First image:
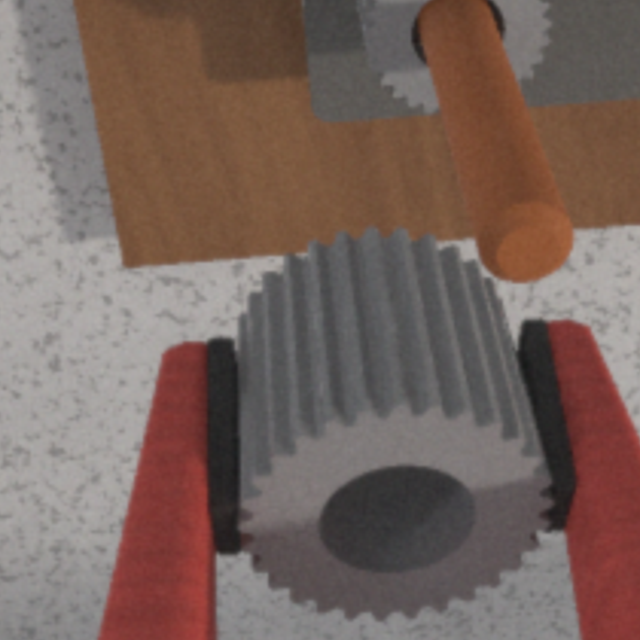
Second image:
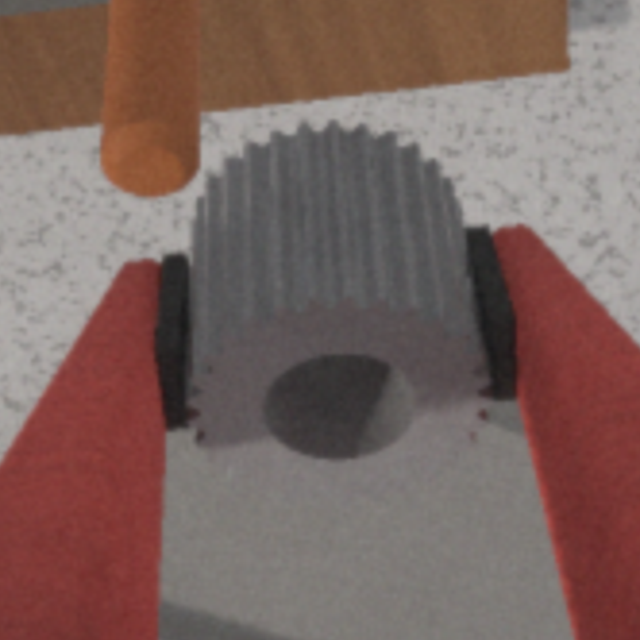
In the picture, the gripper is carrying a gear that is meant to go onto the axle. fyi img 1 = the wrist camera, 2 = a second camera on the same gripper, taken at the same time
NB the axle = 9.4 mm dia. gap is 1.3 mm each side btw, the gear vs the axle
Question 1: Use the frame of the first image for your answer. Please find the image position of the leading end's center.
(371, 335)

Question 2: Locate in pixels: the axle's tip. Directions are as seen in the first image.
(529, 253)

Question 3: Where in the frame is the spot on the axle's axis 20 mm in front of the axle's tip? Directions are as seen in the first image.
(573, 391)

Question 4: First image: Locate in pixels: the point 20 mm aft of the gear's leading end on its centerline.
(396, 509)

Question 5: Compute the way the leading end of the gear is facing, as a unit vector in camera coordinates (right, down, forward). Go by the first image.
[-0.11, -0.60, 0.79]

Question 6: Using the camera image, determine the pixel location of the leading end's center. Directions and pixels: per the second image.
(326, 228)

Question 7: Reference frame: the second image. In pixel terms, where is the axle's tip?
(149, 172)

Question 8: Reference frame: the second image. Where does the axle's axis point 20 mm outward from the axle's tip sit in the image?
(144, 331)

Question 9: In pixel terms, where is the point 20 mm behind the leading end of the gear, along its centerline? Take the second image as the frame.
(338, 397)

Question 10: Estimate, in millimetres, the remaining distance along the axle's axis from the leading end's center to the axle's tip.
10.2 mm

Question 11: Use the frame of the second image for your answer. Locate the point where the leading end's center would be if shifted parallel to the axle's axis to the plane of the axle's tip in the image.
(320, 151)

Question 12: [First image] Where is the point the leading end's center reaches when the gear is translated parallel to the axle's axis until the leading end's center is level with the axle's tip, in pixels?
(362, 268)

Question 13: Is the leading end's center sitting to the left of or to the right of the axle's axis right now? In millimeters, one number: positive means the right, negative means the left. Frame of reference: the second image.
15.7

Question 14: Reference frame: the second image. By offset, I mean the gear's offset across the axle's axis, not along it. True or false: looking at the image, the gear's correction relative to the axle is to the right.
False

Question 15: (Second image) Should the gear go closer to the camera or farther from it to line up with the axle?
Farther
